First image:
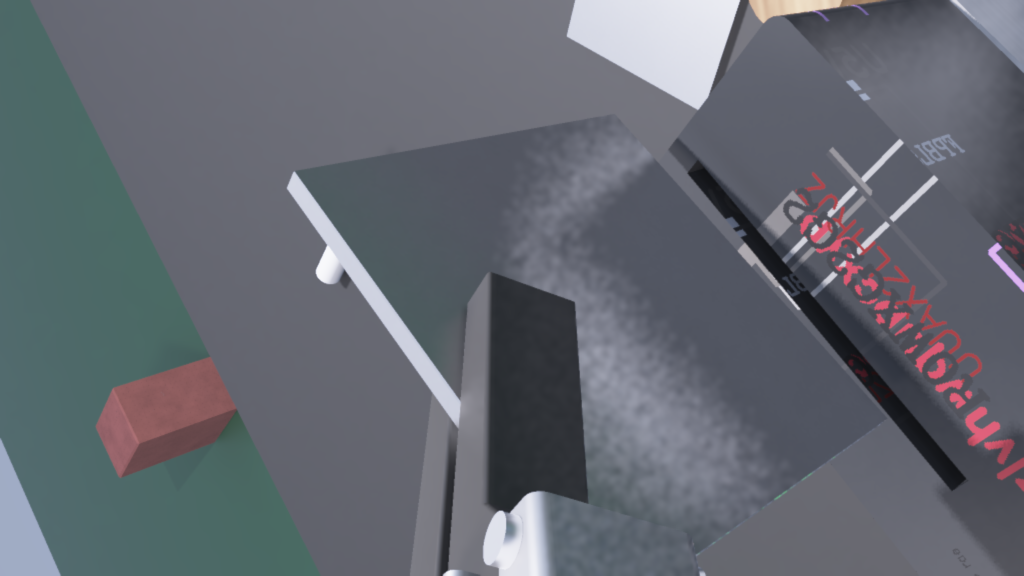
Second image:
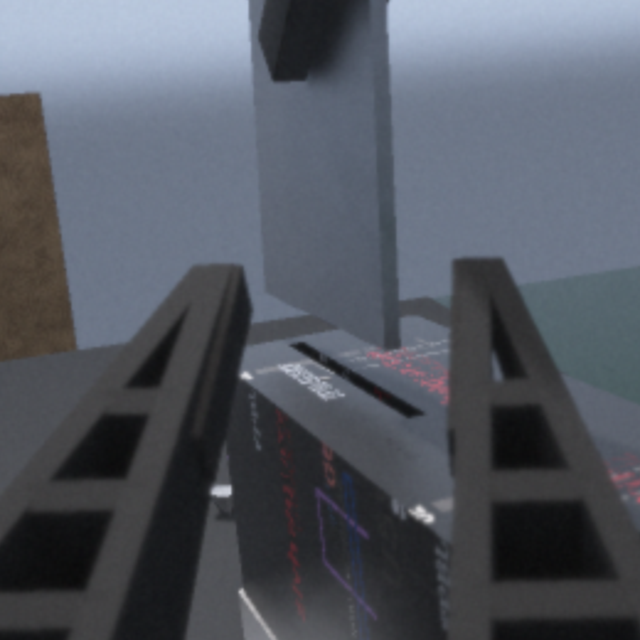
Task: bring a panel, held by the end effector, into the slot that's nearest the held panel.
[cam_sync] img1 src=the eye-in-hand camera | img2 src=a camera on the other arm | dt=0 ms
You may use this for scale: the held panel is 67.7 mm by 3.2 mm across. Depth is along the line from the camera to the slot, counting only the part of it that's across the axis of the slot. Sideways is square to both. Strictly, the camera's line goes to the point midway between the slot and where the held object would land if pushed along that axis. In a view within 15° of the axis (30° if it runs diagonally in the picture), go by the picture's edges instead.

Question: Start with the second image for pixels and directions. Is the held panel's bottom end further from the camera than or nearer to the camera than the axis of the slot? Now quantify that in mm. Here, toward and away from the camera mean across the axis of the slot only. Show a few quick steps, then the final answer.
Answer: The second image: leading end at (324, 317), slot at (348, 374)
The first image: leading end at (736, 261), slot at (817, 315)
Let g be the gap along the axis, d the offset away from the second image's camera, and s the offset to the right in the second image
s ≈ -3.4 mm
In the second image it looks 12.1 mm out along the axis: 0.97 g + 0.26 d = 12.1
In the first image it looks -13.7 mm across the axis (down is positive): -1.0 d + 0.08 s = -13.7
Solving: g = 8.9 mm, d = 13.4 mm
=> Further, 13.4 mm
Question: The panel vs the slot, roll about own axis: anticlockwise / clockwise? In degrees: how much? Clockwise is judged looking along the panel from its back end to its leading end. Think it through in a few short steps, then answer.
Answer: Across its leading end, its midline runs from (317, 318) to (331, 316)
Matched to the slot, that would run from (317, 318) to (332, 316)
So it's rolled about 2° anticlockwise
=> Anticlockwise, 2°
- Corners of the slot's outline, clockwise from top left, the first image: (697, 159), (968, 480), (951, 491), (687, 173)
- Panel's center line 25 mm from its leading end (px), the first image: (645, 297)
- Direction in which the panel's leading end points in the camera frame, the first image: [0.69, -0.23, 0.68]
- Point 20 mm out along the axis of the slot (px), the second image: (337, 273)
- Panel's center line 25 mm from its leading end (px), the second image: (318, 195)
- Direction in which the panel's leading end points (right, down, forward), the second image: [0.03, 0.99, 0.15]
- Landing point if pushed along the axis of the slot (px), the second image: (329, 360)
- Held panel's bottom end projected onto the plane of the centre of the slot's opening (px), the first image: (767, 249)
